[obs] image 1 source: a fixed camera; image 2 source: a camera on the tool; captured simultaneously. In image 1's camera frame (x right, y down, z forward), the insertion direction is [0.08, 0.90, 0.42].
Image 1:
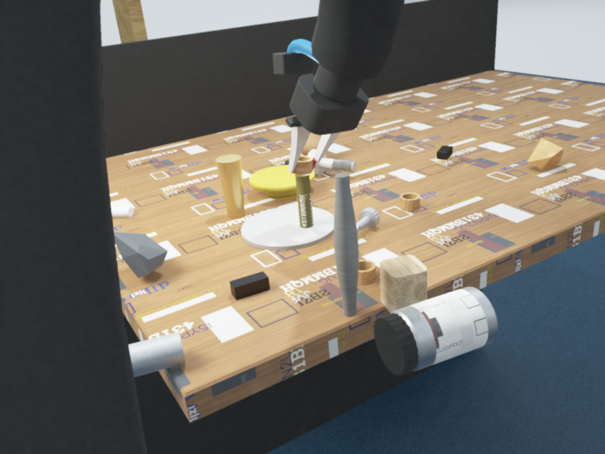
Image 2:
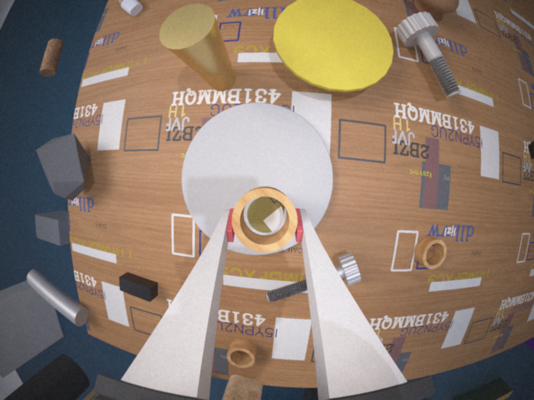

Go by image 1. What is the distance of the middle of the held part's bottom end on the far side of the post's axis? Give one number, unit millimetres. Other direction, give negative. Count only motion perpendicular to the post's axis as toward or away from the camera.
0.6
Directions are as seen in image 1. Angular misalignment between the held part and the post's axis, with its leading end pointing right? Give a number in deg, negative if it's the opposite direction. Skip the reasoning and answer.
-5
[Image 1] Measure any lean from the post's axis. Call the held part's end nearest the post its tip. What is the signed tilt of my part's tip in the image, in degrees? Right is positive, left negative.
-5°
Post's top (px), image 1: (302, 174)
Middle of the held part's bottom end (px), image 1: (301, 171)
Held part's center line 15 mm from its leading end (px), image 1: (301, 158)
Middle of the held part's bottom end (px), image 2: (264, 214)
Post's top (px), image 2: (265, 214)
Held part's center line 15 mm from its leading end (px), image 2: (264, 221)
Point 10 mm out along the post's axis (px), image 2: (262, 218)
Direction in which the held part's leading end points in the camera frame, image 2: [0.00, -0.11, 0.99]
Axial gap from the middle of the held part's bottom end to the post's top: 3.1 mm
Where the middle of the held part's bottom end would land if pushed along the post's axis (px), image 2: (265, 213)
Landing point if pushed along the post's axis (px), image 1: (302, 174)
